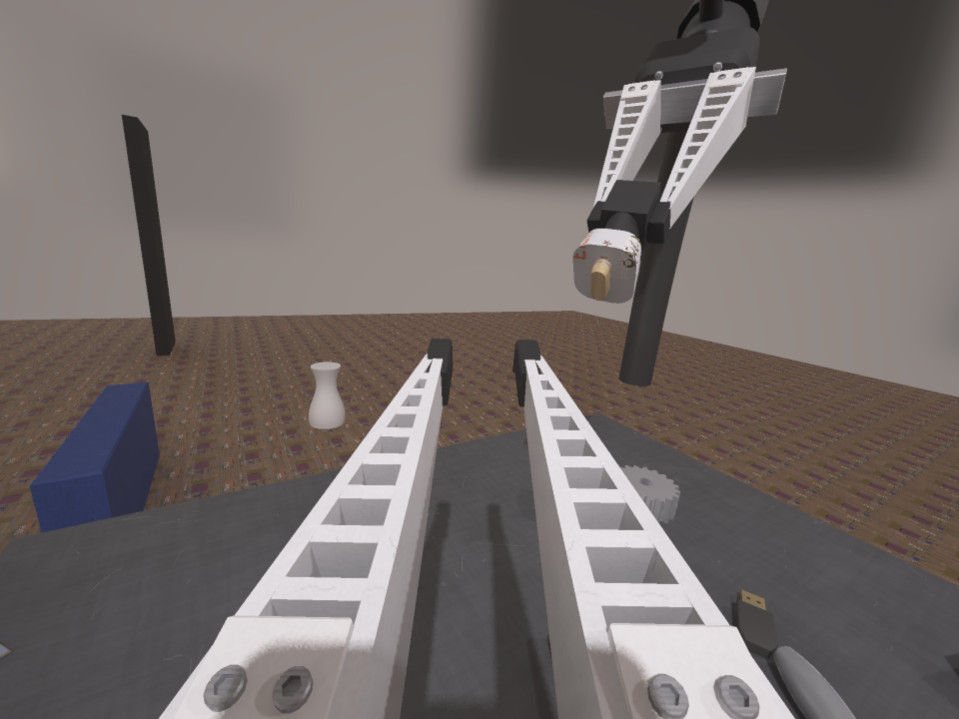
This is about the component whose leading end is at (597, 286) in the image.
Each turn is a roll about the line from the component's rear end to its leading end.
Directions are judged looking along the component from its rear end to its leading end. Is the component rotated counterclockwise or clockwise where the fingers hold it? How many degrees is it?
counterclockwise, 6°
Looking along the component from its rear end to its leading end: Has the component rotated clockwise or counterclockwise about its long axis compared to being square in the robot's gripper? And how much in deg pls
counterclockwise, 6°
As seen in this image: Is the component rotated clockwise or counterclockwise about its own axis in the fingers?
clockwise
